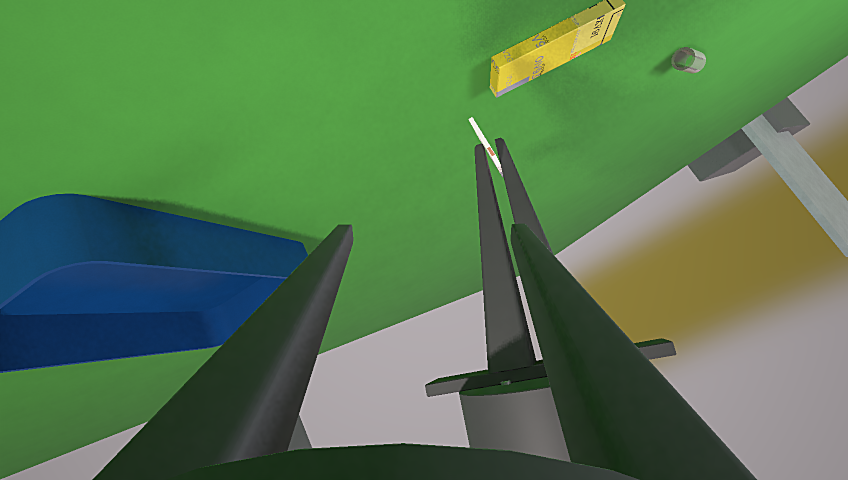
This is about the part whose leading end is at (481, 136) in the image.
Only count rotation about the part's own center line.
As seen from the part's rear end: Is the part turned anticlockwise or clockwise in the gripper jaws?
Clockwise

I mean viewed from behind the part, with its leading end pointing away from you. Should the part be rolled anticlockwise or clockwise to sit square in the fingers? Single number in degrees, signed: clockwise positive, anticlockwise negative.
-17

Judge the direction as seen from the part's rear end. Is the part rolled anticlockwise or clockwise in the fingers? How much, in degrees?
Clockwise, 17°
